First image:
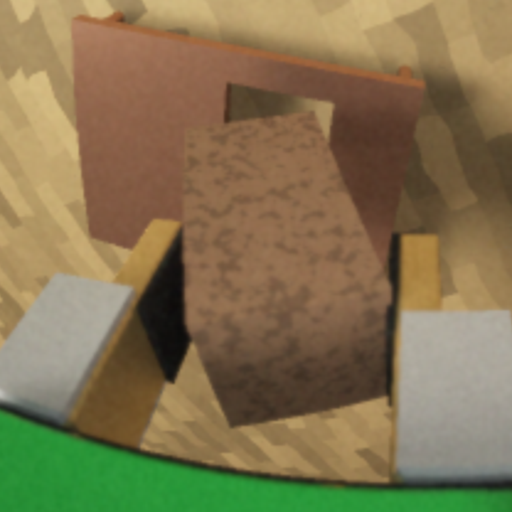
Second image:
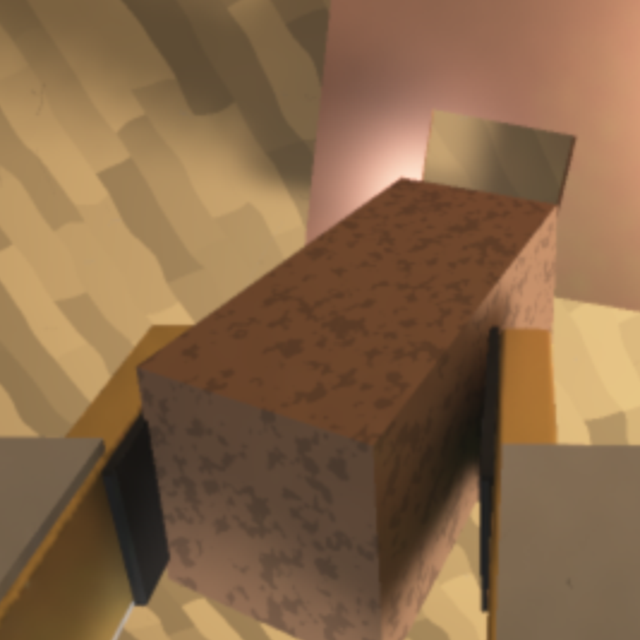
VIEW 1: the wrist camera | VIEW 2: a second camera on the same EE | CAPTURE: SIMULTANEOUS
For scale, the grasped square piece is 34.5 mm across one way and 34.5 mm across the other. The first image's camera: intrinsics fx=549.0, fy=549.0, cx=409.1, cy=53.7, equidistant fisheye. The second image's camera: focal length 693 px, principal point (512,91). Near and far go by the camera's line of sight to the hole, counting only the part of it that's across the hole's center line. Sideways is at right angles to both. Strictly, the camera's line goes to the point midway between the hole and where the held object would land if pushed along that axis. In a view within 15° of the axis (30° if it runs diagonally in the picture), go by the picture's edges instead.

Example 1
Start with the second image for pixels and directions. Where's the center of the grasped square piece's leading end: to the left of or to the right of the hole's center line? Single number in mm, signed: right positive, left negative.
-1.8
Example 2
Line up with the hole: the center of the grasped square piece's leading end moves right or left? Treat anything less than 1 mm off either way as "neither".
Right
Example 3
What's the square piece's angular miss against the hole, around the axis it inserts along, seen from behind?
11 degrees counterclockwise
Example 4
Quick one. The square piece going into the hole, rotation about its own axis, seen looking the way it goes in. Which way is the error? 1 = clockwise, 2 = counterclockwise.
2
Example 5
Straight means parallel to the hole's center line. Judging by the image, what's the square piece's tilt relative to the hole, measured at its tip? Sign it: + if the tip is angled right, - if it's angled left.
21°
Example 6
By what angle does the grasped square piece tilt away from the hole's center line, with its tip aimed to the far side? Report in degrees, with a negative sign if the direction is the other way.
1
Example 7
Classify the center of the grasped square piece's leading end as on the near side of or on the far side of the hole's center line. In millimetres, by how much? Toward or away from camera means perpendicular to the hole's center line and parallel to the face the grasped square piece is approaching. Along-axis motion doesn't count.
4.5 mm to the far side
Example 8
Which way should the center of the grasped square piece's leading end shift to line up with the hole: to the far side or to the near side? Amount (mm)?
4.5 mm to the near side
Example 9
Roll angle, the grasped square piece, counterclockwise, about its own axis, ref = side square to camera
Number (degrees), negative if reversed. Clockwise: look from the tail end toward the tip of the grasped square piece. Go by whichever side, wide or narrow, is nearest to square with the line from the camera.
35
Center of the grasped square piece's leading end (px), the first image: (257,174)
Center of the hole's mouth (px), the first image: (274,141)
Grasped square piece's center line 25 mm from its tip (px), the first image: (269,231)
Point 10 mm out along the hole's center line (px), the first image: (266,156)
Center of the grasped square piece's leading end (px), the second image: (475,266)
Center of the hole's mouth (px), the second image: (492,187)
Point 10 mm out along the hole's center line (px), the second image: (490,207)
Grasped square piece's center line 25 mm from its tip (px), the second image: (418,333)
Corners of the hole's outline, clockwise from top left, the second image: (432,109), (577,136), (547,260), (411,236)
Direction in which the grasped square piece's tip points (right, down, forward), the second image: [0.36, -0.25, 0.90]
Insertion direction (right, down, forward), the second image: [0.01, -0.33, 0.94]
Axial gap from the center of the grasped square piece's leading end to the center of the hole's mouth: 27.4 mm
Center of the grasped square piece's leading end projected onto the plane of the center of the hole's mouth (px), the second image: (483,203)
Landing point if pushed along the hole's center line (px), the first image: (279,129)
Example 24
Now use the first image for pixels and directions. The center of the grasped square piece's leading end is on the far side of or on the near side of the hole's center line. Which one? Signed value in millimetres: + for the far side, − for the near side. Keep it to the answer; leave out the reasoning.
-4.9
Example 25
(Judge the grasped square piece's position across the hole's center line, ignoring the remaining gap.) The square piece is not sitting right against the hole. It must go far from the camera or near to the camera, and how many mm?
Far from the camera, by 4.9 mm.
